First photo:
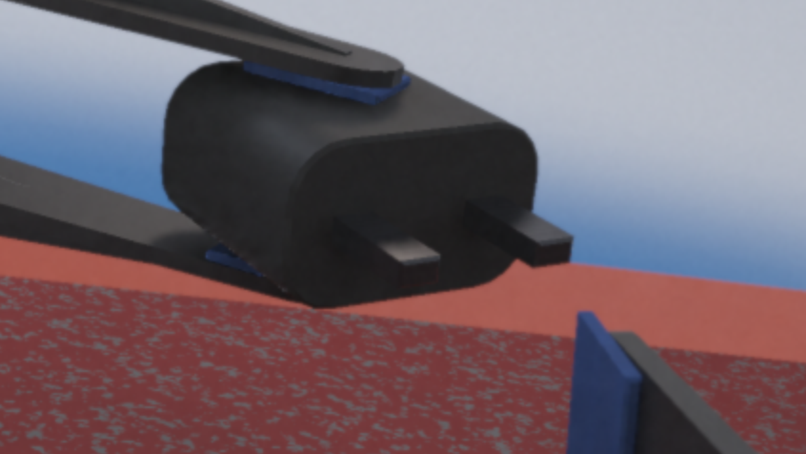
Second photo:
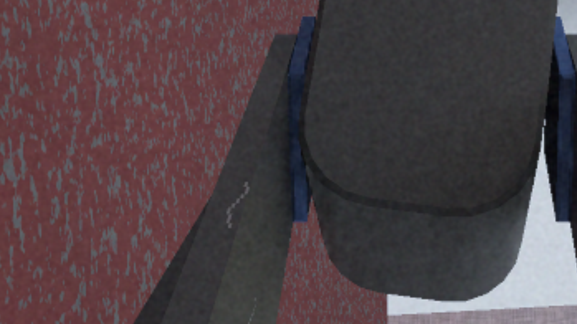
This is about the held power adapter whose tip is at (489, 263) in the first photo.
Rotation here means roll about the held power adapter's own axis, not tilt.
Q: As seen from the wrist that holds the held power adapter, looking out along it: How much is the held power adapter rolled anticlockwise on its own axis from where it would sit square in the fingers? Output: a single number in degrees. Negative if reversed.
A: -8
